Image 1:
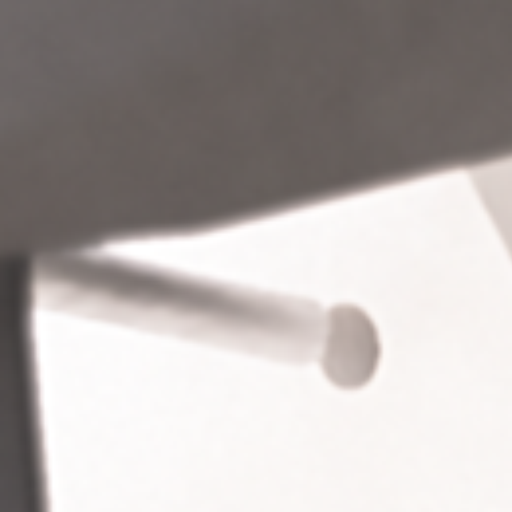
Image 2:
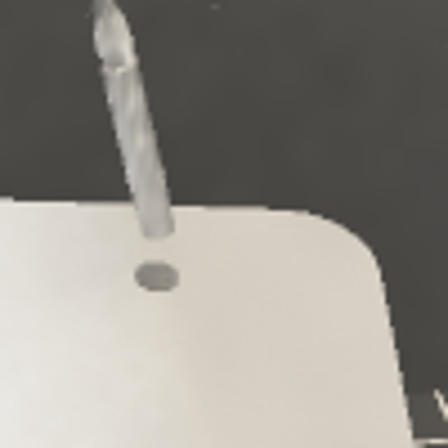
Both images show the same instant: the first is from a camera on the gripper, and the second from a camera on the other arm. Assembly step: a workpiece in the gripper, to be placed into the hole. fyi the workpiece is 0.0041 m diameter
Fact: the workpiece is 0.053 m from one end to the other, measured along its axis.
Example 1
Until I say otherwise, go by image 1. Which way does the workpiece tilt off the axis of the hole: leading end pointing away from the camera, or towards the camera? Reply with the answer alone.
towards

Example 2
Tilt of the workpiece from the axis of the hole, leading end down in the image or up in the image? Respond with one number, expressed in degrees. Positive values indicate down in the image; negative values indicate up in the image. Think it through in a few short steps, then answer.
Leading end at (309, 334)
10 mm back along its center line: (172, 302)
If it were straight, that would be at (181, 350)
The difference has a component of 48.2 px up in the image
At about 18.14 px/mm, that's 48.2 / 18.14 = 2.7 mm
Its tail end leans asin(2.7 / 10) = 16° that way, so its leading end points down in the image
Answer: +16

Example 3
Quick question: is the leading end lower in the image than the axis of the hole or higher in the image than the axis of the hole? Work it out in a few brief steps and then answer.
Leading end at (309, 334), hole at (346, 346)
Gap along the axis ≈ 5.0 mm
Pushed straight in, it lands at (369, 326)
Its miss has a component of 16.9 px up in the image
Scale that way ≈ 17.04 px/mm
Offset = 16.9 / 17.04 = 1.0 mm
Answer: higher

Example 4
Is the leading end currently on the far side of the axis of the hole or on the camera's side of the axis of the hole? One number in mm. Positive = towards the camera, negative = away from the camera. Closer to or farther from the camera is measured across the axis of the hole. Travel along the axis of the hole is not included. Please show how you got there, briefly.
Image 1: leading end at (309, 334), hole at (346, 346)
Image 2: leading end at (159, 231), hole at (157, 276)
Let g be the gap along the axis, d the offset away from image 1's camera, and s the offset downward in image 1
s ≈ -1.0 mm
In image 1 it looks 2.0 mm out along the axis: 0.69 g + 0.72 d = 2.0
In image 2 it looks 5.2 mm out along the axis: 0.75 g - 0.62 d - 0.21 s = 5.2
Solving: g = 5.0 mm, d = -2.0 mm
Answer: +2.0
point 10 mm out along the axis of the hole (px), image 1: (223, 362)
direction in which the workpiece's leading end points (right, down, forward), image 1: [0.85, 0.17, 0.50]
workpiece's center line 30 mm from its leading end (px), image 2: (104, 9)
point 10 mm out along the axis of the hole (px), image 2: (164, 210)
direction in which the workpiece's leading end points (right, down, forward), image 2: [0.20, 0.74, 0.64]
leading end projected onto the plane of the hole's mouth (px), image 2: (155, 263)

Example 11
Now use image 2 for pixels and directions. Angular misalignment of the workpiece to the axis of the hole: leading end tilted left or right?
right

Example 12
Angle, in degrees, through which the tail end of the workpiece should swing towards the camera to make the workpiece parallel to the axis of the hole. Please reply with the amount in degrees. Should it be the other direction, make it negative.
+2

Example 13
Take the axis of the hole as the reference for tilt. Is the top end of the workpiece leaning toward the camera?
No
